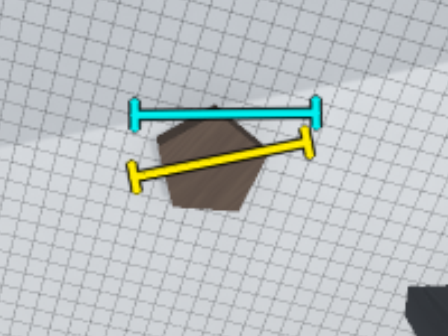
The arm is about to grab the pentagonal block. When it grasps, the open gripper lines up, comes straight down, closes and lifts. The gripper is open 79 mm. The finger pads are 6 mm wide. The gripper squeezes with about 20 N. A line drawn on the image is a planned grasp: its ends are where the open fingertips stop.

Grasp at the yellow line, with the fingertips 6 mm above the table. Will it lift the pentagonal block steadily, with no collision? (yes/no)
yes
